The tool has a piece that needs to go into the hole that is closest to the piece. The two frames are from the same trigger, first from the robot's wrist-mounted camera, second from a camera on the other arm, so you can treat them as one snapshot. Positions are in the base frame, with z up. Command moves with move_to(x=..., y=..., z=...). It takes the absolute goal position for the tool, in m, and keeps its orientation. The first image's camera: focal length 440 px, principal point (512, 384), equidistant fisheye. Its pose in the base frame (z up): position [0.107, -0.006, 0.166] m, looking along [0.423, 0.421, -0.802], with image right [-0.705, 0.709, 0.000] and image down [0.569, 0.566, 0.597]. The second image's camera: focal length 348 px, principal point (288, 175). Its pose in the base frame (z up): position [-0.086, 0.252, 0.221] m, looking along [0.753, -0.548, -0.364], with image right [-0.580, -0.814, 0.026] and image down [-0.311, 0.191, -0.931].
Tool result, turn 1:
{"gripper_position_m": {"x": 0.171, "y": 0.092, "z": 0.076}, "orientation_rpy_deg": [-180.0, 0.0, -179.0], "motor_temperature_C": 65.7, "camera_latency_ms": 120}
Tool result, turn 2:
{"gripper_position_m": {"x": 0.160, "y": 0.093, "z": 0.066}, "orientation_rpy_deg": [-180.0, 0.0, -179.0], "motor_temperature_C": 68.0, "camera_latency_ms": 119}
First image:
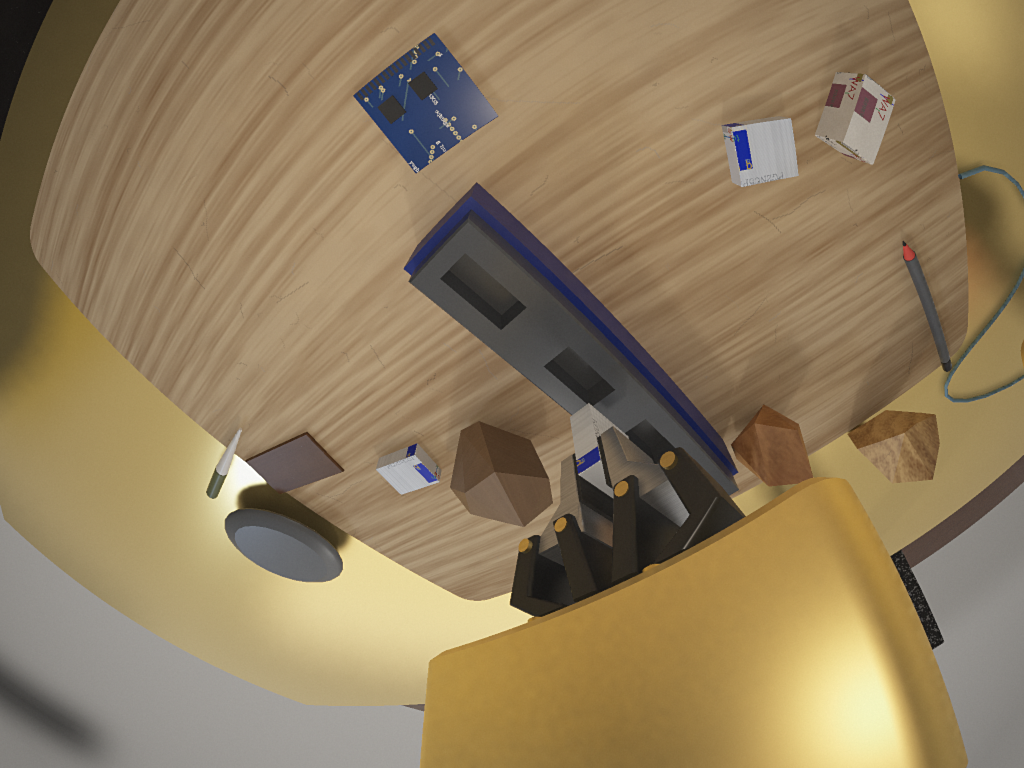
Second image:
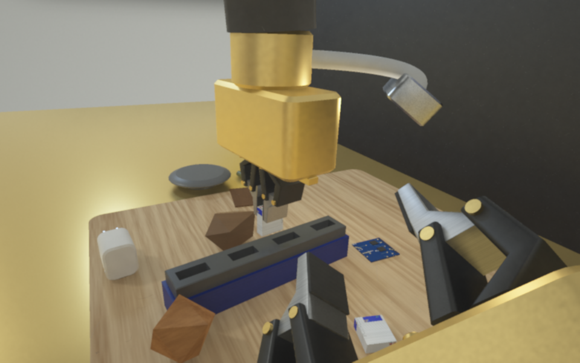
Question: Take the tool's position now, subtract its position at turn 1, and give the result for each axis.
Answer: {"x": -0.011, "y": 0.001, "z": -0.010}
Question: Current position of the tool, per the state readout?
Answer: {"x": 0.160, "y": 0.093, "z": 0.066}
